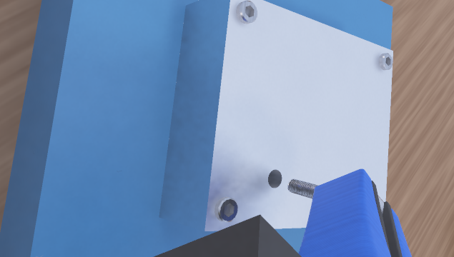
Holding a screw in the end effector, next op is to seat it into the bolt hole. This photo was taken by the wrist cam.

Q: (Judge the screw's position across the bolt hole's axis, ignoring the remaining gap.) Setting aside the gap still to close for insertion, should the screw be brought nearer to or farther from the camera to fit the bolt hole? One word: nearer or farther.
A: nearer
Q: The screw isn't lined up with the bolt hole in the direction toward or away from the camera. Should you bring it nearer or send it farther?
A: Nearer
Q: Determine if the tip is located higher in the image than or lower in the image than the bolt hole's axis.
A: lower
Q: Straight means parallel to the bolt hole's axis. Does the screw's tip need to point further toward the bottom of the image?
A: Yes
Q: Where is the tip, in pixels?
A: (292, 185)
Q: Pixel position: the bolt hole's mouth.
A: (275, 178)
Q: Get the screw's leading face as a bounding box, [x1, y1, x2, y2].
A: [287, 178, 297, 192]
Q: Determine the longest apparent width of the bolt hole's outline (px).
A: 19 px
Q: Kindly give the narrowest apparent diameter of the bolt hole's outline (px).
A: 14 px
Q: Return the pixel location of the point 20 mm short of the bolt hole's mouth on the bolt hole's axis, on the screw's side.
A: (326, 185)
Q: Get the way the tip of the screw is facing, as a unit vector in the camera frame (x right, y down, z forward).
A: [-0.67, -0.04, 0.74]
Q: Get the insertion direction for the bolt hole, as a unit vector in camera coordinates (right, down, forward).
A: [-0.67, 0.06, 0.74]
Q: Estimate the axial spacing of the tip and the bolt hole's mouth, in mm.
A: 5.4 mm
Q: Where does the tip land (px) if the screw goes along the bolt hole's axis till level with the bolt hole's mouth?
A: (279, 183)
